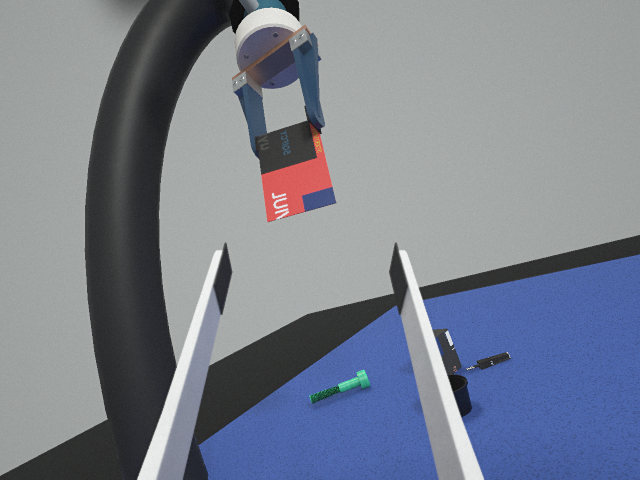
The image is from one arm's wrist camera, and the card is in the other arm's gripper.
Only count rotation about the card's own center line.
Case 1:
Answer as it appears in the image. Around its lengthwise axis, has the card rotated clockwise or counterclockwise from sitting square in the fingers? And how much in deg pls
clockwise, 18 deg

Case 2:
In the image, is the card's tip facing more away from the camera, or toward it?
toward
